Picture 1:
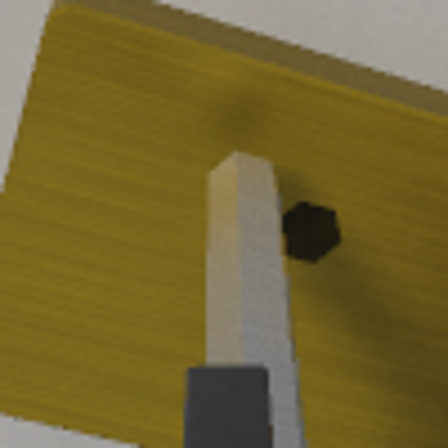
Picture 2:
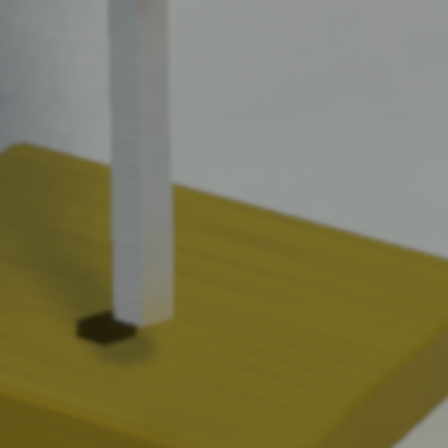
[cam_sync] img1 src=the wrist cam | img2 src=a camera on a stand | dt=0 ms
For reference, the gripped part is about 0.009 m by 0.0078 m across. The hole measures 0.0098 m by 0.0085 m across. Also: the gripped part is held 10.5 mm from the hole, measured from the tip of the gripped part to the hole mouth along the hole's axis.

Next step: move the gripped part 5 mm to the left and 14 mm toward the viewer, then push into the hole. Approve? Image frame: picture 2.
Not yet. That move goes the wrong way. Move the gripped part 5 mm to the left and 14 mm away from the viewer. Then guide it straight in.
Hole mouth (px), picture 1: (307, 232)
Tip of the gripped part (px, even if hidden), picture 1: (243, 182)
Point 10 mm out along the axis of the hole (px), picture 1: (314, 268)
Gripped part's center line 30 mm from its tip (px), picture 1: (249, 308)
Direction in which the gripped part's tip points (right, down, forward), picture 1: [-0.04, -0.48, 0.88]
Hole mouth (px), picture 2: (106, 328)
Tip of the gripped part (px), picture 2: (144, 312)
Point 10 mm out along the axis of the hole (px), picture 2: (103, 265)
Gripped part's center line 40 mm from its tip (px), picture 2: (139, 47)
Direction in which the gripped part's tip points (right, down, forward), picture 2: [0.02, 0.92, 0.40]
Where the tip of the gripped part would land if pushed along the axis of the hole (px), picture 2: (146, 380)
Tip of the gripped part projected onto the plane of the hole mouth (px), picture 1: (240, 148)

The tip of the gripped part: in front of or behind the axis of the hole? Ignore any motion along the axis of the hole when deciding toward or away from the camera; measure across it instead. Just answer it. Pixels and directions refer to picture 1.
In front

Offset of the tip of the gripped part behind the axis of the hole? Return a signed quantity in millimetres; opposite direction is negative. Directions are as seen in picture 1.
-14
